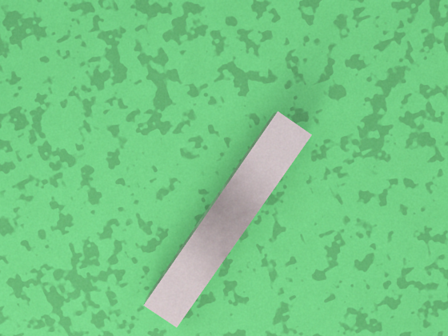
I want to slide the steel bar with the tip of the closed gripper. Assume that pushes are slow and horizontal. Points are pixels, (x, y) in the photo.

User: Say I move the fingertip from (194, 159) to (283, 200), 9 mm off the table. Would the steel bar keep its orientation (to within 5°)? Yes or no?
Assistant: No

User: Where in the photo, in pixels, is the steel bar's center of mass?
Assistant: (225, 219)

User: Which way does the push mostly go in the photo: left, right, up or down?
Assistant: right
